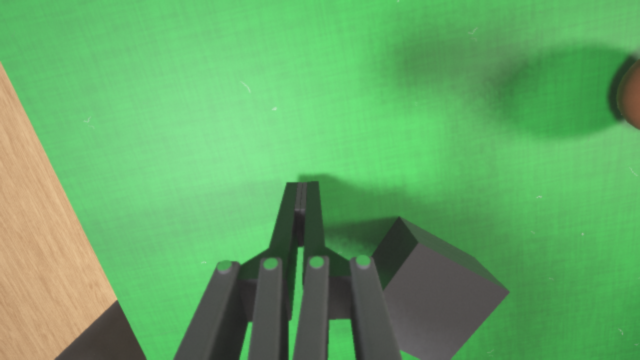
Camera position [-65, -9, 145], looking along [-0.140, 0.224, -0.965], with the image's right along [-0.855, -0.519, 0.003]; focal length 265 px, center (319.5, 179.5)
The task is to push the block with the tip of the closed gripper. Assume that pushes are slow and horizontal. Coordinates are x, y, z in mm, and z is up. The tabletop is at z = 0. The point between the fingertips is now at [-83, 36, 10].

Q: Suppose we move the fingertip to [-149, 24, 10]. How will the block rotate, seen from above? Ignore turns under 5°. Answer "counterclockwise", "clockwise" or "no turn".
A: clockwise

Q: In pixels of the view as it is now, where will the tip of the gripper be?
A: [415, 239]

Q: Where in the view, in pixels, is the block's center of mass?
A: [419, 290]

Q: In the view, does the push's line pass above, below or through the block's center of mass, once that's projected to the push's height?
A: Above it

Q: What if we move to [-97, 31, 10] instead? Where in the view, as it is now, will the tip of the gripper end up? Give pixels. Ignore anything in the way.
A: [331, 204]
